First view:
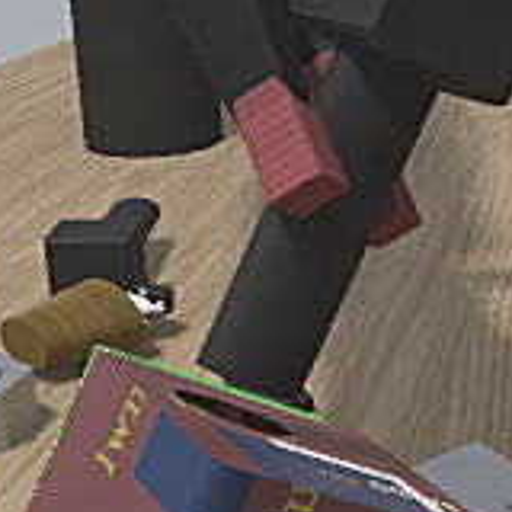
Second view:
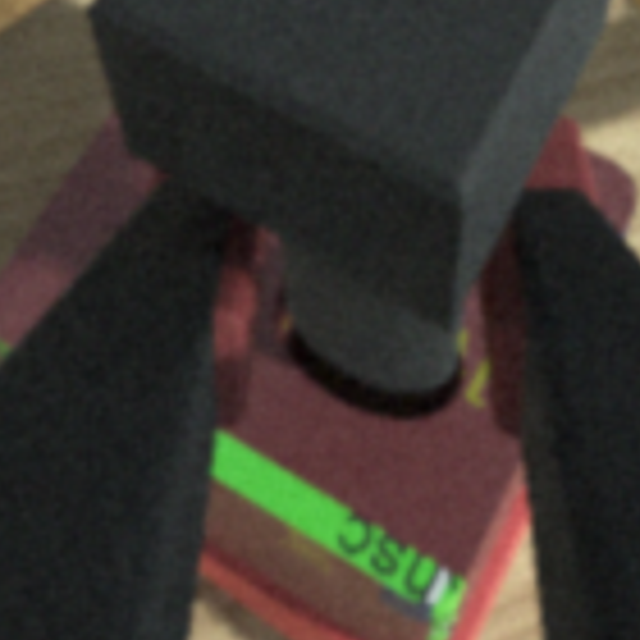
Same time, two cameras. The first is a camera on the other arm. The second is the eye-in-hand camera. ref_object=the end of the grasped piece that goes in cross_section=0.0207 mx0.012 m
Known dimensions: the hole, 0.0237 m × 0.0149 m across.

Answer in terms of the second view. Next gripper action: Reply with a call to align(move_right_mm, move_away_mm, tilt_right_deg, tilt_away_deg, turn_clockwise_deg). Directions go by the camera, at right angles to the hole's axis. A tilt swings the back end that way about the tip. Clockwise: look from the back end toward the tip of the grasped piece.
align(-0.4, 0.1, 0, 0, 0)
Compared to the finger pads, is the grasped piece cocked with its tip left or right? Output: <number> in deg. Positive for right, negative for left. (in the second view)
0
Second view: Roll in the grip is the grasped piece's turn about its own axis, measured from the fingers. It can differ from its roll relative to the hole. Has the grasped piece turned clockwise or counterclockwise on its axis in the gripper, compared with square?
clockwise
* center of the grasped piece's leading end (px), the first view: (247, 380)
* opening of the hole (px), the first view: (234, 413)
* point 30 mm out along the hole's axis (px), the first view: (306, 254)
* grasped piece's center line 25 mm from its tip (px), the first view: (307, 247)
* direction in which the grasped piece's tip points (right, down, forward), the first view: [-0.41, 0.90, 0.12]
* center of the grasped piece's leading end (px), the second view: (370, 324)
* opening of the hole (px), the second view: (367, 340)
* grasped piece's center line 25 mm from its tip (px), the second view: (371, 242)
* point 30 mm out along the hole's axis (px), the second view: (367, 245)
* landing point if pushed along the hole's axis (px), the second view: (370, 341)
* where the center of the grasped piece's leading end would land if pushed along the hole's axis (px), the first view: (232, 413)
